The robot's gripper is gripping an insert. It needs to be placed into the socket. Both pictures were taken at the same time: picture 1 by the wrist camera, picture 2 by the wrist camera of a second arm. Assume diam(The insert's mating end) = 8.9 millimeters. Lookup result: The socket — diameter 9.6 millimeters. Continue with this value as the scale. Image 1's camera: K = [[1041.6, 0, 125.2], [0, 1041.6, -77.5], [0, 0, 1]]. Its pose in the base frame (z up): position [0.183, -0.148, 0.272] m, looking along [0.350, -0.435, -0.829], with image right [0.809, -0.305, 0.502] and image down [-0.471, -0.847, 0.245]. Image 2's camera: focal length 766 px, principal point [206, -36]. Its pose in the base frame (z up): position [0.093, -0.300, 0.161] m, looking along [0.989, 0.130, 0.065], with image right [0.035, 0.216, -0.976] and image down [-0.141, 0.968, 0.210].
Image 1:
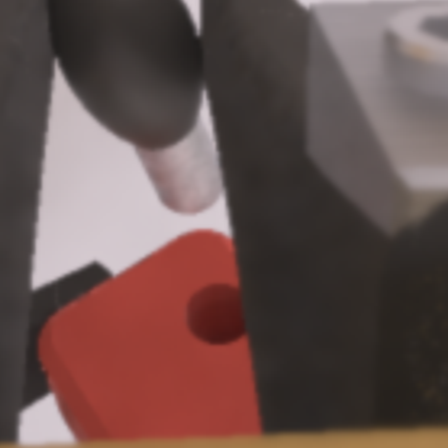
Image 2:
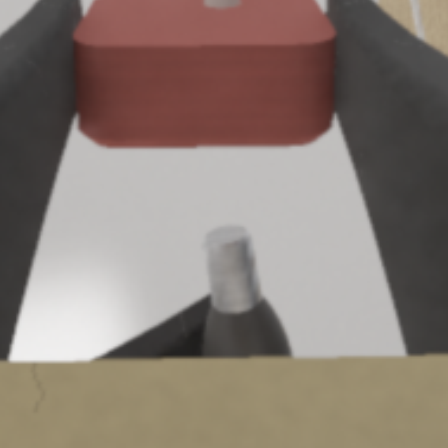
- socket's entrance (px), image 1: [219, 313]
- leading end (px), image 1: [194, 190]
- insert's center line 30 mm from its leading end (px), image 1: [110, 8]
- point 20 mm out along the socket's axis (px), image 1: [203, 222]
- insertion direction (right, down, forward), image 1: [0.15, 0.80, 0.58]
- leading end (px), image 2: [226, 234]
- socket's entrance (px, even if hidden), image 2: [222, 94]
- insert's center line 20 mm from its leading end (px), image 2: [245, 341]
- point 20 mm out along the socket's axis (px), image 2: [223, 201]
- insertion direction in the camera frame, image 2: [-0.01, -0.98, -0.19]
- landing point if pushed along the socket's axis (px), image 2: [225, 94]
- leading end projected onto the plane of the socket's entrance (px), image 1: [215, 312]
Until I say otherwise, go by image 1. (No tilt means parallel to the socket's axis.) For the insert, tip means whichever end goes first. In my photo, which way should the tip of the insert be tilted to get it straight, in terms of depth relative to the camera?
Away from the camera
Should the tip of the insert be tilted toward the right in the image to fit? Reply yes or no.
no
